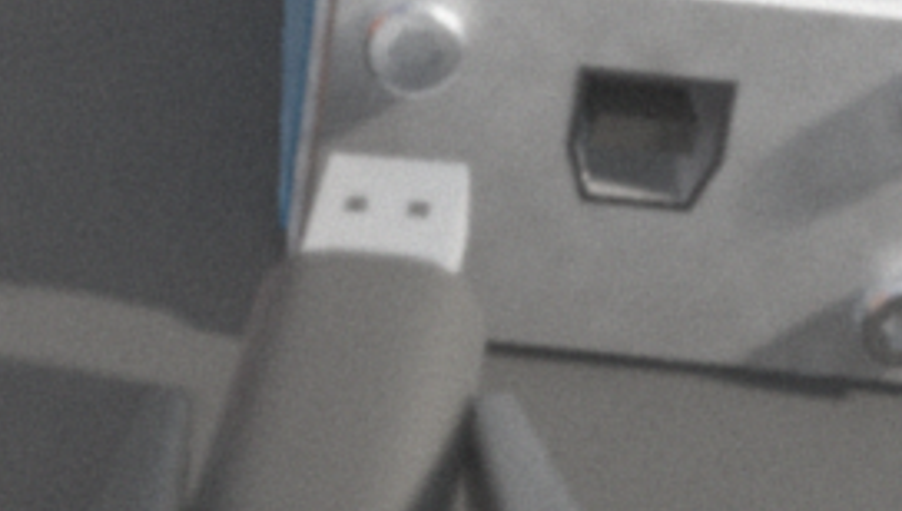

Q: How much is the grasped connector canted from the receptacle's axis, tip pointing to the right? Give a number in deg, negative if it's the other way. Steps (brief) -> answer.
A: Tip at [399, 211]
20 mm back along its center line: [350, 406]
If it were straight, that would be at [411, 393]
The difference has a component of 62.6 px to the left
At about 19.14 px/mm, that's 62.6 / 19.14 = 3.3 mm
Its back end leans asin(3.3 / 20) = 9° that way, so its tip points to the right
So: 9
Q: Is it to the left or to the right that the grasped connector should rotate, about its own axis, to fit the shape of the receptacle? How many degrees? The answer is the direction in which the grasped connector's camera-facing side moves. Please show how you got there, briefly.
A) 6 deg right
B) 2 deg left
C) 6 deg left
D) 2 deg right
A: Across its tip, its midline runs from [332, 206] to [466, 217]
Matched to the receptacle, that would run from [332, 199] to [466, 223]
So it's rolled about 6° to the left
So: A
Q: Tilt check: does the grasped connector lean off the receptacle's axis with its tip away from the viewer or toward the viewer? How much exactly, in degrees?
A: 1 deg toward
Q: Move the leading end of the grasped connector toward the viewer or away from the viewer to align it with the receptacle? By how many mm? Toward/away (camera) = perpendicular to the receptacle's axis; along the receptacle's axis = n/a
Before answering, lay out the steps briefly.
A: Tip at [399, 211], receptacle at [647, 140]
Gap along the axis ≈ 9.8 mm
Pushed straight in, it lands at [394, 137]
Its miss has a component of 41.8 px toward the viewer
Scale that way ≈ 14.45 px/mm
Offset = 41.8 / 14.45 = 2.9 mm
So: 2.9 mm away
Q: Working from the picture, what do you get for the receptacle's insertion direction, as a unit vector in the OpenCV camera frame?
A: [-0.01, -0.36, 0.93]
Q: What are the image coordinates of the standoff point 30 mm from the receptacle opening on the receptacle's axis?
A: [713, 398]
